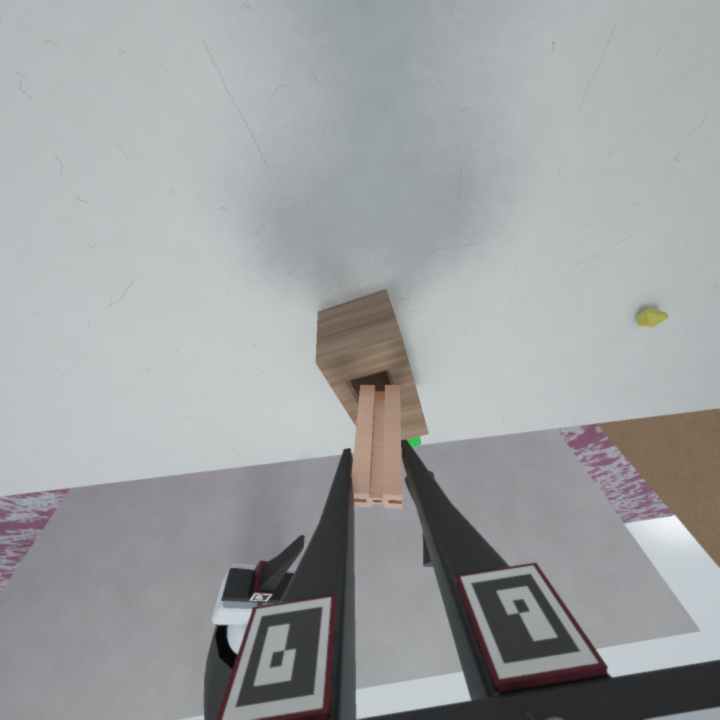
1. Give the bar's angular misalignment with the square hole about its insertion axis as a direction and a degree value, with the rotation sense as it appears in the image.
clockwise 12 deg
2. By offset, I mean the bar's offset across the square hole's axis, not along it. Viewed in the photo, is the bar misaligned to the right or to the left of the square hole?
Right
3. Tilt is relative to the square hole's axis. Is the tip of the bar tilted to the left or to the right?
The tip is tilted to the right.
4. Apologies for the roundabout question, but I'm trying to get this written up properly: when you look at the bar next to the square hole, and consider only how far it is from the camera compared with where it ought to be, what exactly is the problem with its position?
It's too close to the camera
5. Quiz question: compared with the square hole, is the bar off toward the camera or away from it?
Toward it
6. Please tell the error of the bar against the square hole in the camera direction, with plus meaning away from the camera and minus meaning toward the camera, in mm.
-2.1 mm
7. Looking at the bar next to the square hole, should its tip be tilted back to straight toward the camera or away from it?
Its tip should be tilted back away from the camera.
